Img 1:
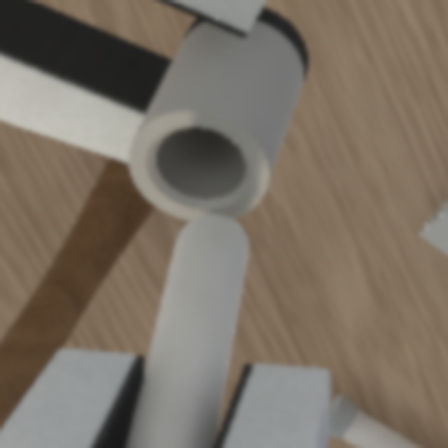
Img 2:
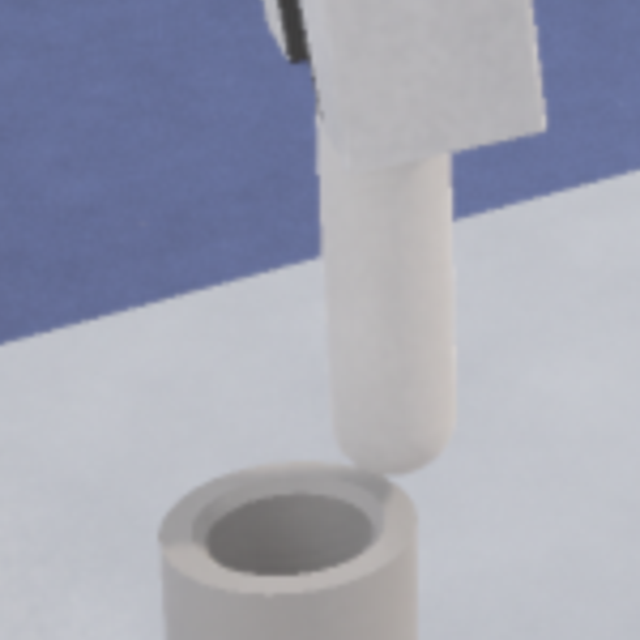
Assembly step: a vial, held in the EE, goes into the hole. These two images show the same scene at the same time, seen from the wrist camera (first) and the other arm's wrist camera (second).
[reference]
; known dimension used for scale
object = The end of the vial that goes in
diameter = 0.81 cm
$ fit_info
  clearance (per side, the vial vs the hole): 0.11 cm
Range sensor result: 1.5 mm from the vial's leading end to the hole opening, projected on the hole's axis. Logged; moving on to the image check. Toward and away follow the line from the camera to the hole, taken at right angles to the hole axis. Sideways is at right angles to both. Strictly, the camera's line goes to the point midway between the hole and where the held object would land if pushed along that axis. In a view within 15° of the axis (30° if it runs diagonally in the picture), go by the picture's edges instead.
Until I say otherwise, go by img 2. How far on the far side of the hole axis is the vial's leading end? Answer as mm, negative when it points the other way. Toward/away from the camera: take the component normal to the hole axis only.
3
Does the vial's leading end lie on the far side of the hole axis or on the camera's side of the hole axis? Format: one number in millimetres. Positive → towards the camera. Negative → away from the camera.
-3
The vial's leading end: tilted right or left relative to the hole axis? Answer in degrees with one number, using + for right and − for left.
1
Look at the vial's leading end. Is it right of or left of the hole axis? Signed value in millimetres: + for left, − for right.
-7
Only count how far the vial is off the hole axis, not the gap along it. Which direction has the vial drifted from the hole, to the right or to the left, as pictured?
It has drifted to the right.
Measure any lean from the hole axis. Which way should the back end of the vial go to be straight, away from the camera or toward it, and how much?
Toward the camera, 6 degrees.
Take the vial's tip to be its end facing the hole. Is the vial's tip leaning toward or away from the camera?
It's leaning toward the camera.
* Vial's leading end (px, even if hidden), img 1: (216, 227)
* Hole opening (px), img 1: (199, 168)
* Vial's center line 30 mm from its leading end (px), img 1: (175, 424)
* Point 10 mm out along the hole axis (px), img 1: (175, 223)
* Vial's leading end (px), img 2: (395, 469)
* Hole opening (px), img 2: (289, 524)
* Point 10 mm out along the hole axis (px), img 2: (285, 385)
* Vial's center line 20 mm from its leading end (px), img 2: (385, 178)
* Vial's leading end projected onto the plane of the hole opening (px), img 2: (395, 489)
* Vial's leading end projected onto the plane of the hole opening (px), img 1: (219, 219)
